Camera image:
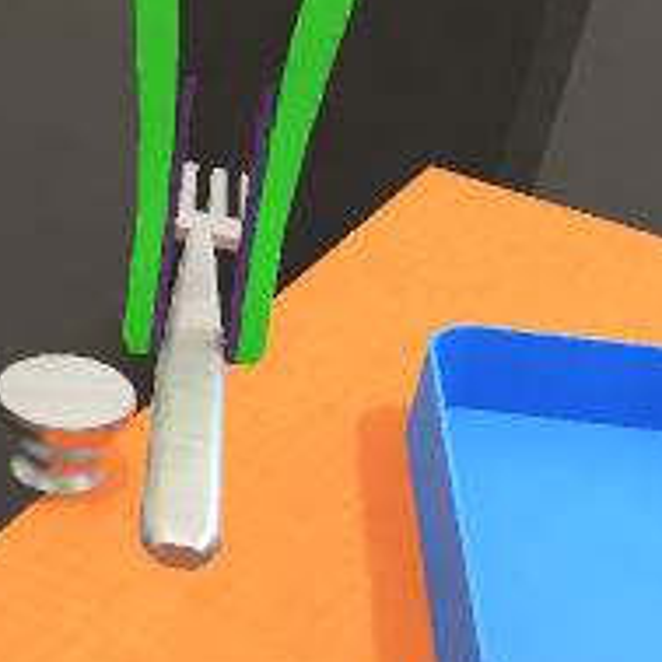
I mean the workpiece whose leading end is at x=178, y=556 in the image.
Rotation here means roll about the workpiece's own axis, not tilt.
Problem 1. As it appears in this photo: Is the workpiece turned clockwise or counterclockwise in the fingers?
clockwise
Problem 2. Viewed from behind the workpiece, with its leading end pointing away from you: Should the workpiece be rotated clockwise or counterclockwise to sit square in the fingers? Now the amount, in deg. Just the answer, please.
5° clockwise
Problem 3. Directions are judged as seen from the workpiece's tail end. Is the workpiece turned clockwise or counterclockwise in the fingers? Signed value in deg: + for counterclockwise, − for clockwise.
5
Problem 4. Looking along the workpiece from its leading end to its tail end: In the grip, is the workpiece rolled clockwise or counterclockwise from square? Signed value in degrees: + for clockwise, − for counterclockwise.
5
